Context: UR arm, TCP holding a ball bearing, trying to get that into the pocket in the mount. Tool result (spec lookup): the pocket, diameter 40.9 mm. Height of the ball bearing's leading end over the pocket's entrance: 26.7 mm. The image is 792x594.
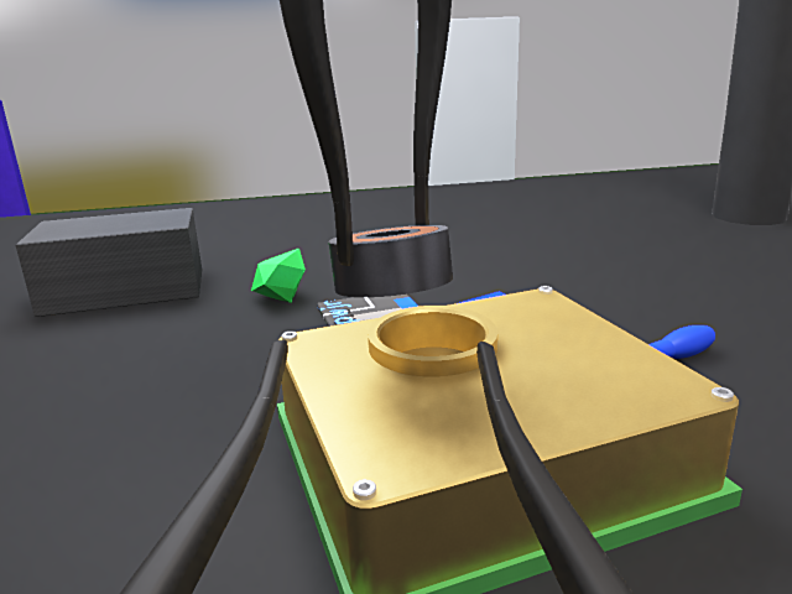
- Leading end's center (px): [394, 283]
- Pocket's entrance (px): [432, 330]
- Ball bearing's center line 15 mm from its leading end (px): [388, 240]
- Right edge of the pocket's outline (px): [485, 329]
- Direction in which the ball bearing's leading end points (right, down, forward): [0.11, 0.98, 0.19]
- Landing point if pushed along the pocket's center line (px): [396, 353]
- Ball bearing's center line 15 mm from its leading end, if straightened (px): [392, 241]

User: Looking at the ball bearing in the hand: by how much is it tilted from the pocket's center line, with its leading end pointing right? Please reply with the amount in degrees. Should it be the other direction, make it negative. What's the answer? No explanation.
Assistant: 5

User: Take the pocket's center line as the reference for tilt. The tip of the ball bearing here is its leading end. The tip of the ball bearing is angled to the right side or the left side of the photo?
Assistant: It is angled to the right side.

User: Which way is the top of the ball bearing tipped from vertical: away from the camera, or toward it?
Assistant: away

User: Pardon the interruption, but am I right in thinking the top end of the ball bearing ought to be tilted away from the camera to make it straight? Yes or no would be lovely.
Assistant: No

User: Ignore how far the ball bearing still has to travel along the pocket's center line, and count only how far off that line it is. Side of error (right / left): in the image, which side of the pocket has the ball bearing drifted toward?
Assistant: Left

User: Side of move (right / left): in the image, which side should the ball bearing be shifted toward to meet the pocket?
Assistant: Right

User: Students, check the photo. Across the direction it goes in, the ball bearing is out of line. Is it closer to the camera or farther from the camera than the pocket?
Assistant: Closer

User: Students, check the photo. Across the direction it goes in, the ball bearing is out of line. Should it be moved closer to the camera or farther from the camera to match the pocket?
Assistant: Farther
